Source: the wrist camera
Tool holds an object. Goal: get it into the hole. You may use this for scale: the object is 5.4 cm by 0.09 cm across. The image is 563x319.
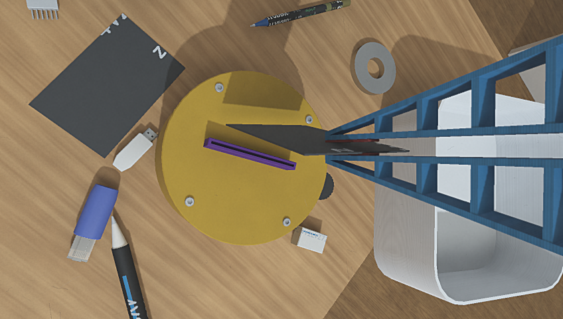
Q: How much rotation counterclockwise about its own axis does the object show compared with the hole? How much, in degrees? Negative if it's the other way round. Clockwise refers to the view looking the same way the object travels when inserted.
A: 16

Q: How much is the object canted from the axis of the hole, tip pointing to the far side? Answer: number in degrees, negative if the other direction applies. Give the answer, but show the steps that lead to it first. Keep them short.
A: Tip at [267, 125]
50 mm back along its center line: [312, 138]
If it were straight, that would be at [307, 112]
The difference has a component of 1.0 px to the far side
At about 1.8 px/mm, that's 1.0 / 1.8 = 0.6 mm
Its rear end leans asin(0.6 / 50) = 1° that way, so its tip points to the near side
Answer: -1

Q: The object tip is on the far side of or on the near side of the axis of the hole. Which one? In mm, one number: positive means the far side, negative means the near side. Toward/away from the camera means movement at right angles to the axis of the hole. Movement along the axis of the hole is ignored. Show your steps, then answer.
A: Tip at [267, 125], hole at [254, 154]
Gap along the axis ≈ 2.0 mm
Pushed straight in, it lands at [266, 125]
Its miss has a component of 18.2 px to the far side
Scale that way ≈ 1.52 px/mm
Offset = 18.2 / 1.52 = 12.0 mm
Answer: 12.0
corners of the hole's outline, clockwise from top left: [212, 140], [293, 164], [292, 166], [211, 143]
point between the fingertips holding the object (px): [330, 147]
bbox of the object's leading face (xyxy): [227, 123, 303, 126]
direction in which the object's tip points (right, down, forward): [-0.47, -0.21, 0.86]
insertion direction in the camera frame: [-0.42, 0.03, 0.91]
